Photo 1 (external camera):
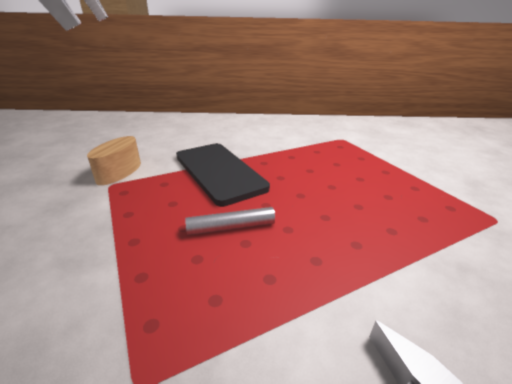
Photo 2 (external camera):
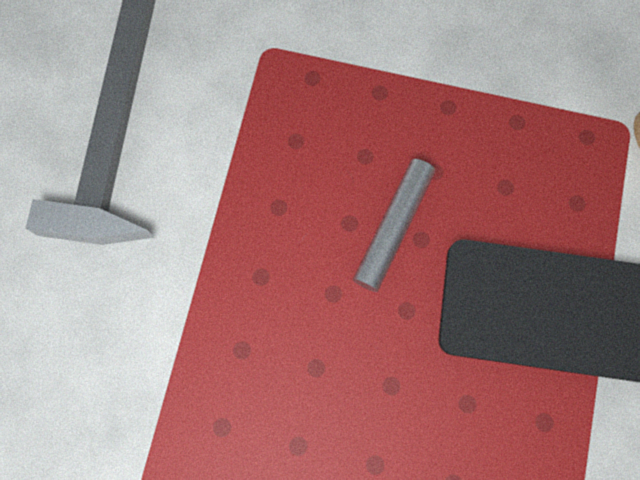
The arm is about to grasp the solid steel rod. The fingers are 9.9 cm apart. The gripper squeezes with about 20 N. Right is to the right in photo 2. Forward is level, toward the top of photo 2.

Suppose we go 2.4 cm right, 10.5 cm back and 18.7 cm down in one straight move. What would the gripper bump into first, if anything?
The solid steel rod
